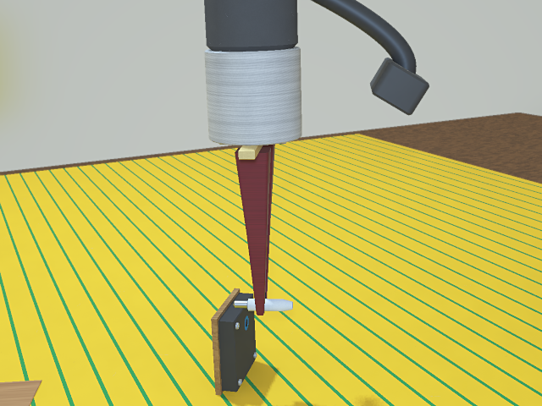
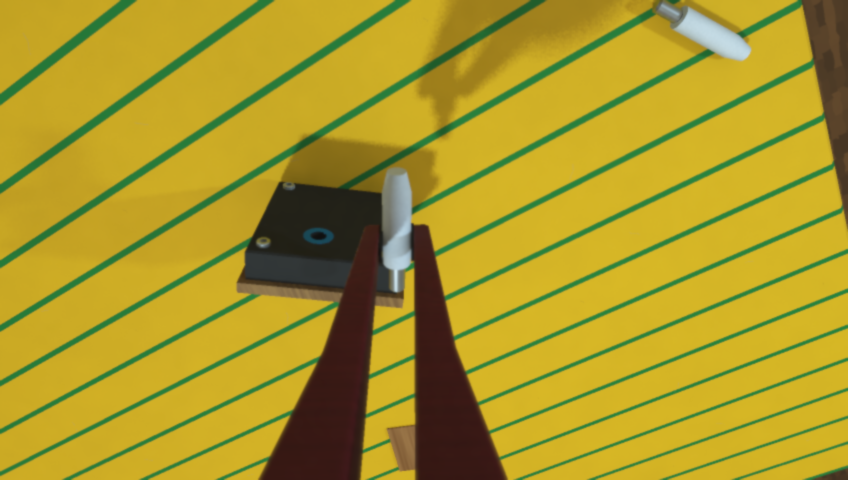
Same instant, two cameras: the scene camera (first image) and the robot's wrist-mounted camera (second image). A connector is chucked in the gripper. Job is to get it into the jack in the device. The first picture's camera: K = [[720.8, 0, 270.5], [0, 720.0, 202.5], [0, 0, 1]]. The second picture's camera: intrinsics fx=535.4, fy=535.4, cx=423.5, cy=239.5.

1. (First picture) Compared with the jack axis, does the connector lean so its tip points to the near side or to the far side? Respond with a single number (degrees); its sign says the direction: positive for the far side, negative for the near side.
-6
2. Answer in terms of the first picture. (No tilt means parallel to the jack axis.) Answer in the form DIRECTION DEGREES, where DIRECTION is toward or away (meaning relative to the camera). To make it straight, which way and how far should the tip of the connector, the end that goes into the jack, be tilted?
away 6
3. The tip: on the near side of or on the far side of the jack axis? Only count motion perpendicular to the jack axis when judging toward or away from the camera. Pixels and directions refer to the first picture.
near side
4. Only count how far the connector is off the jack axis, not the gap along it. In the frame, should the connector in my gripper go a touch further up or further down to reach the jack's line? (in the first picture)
down
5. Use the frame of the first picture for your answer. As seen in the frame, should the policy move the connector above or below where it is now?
Below
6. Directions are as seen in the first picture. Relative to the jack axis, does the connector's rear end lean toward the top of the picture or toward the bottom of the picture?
up
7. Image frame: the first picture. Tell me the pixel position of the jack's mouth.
(246, 323)
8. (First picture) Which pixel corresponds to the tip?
(233, 304)
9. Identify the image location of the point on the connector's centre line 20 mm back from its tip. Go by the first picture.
(260, 304)
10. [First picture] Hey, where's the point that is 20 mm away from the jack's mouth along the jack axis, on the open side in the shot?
(271, 324)
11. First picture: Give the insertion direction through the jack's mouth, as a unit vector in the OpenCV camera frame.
[-0.97, -0.03, 0.24]
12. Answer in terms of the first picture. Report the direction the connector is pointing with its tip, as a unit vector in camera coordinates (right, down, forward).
[-0.99, 0.00, 0.14]
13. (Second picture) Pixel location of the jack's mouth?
(318, 235)
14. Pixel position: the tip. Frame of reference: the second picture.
(397, 288)
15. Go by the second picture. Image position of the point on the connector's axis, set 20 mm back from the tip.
(396, 238)
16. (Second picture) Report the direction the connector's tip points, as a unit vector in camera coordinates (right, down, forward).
[-0.02, 0.85, 0.52]
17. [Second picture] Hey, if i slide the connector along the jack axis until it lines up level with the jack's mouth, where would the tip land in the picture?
(397, 289)
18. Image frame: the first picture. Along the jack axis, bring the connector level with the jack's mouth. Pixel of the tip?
(233, 304)
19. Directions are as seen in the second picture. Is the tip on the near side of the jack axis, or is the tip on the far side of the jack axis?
near side
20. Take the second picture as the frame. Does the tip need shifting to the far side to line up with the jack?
yes
